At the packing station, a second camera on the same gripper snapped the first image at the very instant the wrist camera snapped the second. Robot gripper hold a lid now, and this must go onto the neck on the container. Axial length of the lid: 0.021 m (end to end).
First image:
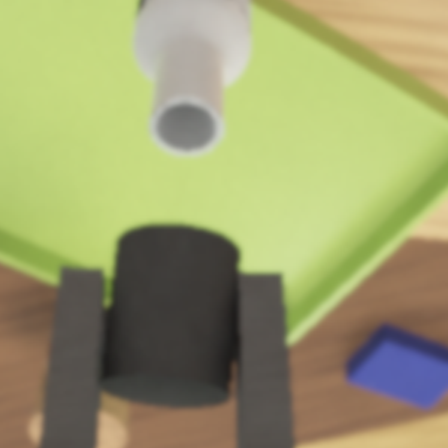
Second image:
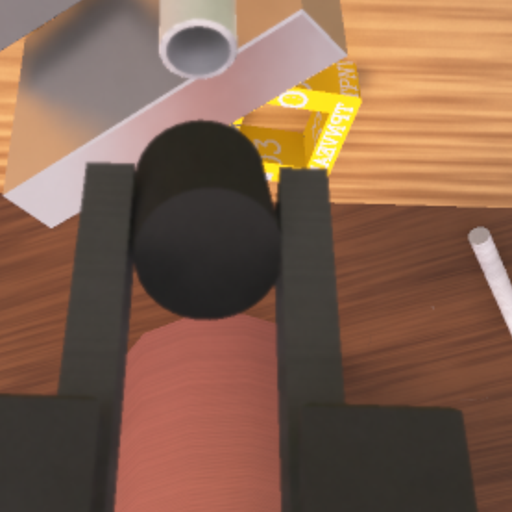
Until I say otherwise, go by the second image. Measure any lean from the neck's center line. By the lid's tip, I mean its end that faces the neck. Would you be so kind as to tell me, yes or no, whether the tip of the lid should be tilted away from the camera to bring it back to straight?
No
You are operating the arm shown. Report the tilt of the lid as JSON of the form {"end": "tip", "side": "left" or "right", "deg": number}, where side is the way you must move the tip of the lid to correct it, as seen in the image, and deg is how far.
{"end": "tip", "side": "right", "deg": 3}
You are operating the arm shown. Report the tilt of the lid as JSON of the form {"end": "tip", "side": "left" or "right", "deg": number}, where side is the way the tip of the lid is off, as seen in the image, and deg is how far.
{"end": "tip", "side": "left", "deg": 3}
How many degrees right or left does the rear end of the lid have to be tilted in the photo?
3° left.
